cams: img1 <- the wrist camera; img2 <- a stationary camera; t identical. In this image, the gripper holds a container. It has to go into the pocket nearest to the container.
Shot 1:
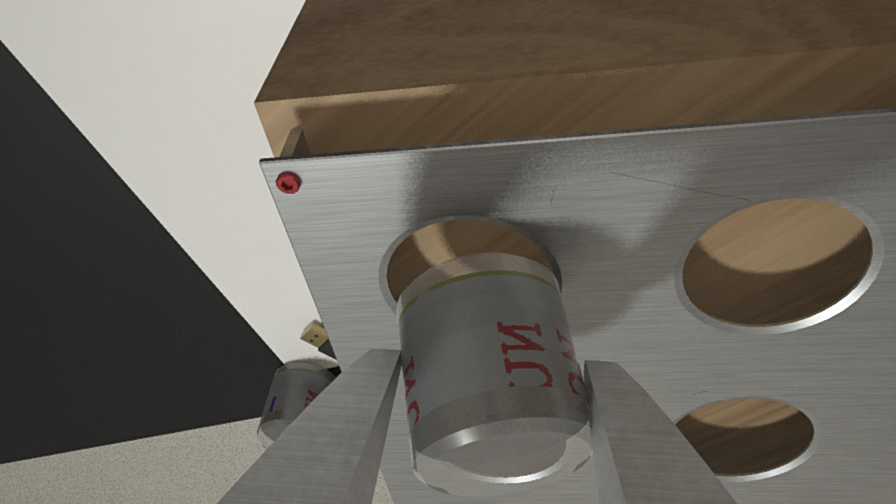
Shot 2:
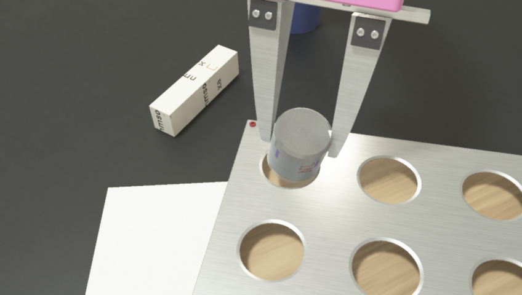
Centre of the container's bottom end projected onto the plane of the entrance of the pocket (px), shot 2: [293, 164]
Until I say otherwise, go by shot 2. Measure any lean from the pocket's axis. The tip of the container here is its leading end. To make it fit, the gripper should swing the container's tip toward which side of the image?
Right
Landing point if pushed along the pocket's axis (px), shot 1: [477, 281]
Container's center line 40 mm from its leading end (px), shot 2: [303, 133]
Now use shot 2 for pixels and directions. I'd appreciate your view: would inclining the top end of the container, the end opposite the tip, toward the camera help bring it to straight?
No
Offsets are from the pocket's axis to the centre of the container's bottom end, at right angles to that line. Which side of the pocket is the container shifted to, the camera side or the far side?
The far side, 1 mm.
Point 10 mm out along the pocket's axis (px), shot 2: [290, 156]
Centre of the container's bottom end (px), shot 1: [476, 296]
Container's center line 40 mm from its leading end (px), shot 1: [505, 453]
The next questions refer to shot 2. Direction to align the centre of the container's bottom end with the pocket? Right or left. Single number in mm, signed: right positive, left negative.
-2
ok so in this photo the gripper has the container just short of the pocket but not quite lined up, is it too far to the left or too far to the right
too far to the right
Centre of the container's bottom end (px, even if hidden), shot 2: [293, 159]
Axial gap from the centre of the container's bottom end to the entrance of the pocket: 5 mm
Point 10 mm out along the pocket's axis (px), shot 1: [467, 315]
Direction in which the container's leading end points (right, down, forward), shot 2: [-0.11, 0.47, 0.88]
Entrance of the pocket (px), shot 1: [469, 285]
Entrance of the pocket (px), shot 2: [289, 164]
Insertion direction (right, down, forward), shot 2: [0.02, 0.67, 0.75]
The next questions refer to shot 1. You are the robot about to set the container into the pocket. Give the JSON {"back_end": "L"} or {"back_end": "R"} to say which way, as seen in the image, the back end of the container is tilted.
{"back_end": "R"}
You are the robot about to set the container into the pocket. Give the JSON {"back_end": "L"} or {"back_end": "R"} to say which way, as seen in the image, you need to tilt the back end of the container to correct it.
{"back_end": "L"}
